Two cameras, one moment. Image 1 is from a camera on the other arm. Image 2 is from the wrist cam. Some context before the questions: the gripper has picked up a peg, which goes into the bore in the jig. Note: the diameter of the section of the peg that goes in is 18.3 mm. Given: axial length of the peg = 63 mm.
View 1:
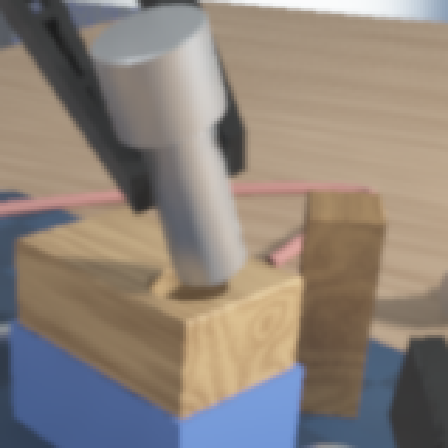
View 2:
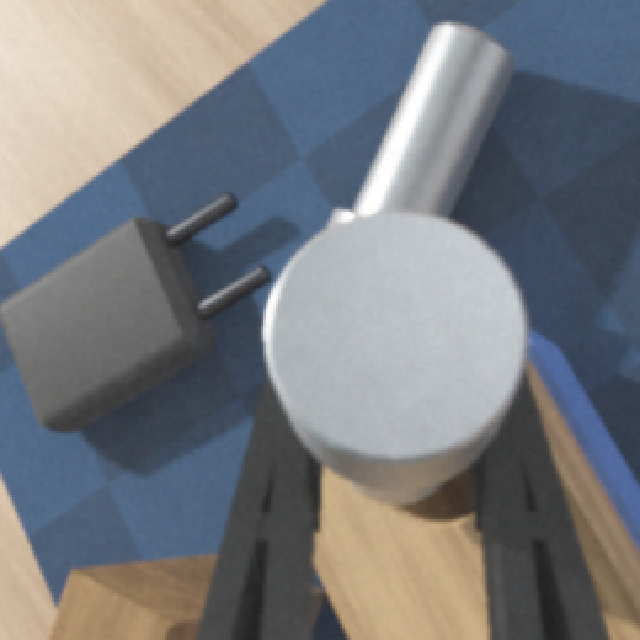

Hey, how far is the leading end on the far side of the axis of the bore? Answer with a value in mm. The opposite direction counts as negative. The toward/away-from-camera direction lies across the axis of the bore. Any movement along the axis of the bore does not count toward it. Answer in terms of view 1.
0
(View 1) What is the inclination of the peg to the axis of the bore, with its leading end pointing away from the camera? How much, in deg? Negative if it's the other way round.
13.4
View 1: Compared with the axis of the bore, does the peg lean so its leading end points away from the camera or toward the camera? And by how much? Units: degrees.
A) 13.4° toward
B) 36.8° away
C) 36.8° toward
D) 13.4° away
D
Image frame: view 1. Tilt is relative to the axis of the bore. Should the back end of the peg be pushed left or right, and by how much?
Right, 15.3°
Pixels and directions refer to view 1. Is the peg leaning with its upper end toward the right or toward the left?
Its upper end is leaning toward the left.
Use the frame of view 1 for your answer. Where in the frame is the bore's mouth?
(188, 284)
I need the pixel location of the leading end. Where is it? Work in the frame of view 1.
(210, 266)
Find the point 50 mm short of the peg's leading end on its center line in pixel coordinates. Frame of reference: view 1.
(161, 85)
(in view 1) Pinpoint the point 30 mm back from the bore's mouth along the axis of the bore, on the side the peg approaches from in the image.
(194, 169)
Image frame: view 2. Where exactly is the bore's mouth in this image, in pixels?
(437, 458)
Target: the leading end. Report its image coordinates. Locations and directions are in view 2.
(395, 444)
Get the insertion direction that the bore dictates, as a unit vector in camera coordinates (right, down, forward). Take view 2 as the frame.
[0.38, 0.12, 0.92]
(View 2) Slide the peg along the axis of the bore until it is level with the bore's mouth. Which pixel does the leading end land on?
(406, 445)
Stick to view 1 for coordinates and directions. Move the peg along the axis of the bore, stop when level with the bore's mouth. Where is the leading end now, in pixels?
(209, 285)
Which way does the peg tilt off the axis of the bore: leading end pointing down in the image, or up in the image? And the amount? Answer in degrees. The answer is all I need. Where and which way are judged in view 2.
down, 9.6°
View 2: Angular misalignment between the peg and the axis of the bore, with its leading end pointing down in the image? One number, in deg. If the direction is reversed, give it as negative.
9.6
